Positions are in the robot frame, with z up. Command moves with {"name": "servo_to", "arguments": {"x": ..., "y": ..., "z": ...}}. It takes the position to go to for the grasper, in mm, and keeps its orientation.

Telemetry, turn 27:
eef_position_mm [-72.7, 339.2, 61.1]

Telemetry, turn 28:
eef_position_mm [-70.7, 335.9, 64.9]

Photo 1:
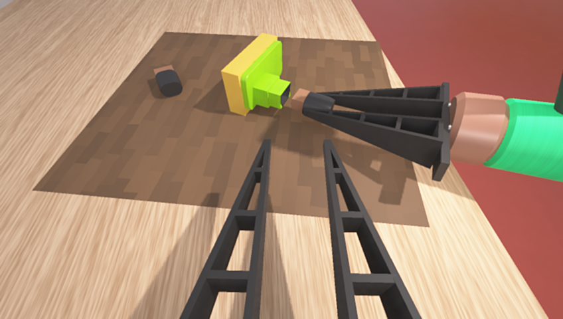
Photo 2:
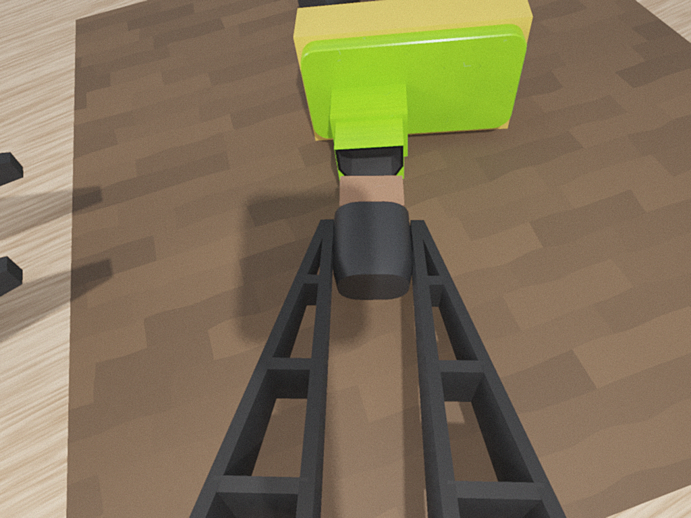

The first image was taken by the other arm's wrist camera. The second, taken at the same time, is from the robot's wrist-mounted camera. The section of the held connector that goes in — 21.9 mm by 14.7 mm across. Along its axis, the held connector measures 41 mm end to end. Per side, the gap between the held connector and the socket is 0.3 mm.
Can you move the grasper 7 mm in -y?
{"name": "servo_to", "arguments": {"x": -70.7, "y": 328.9, "z": 64.9}}

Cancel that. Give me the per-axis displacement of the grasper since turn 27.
[2.0, -3.3, 3.8]
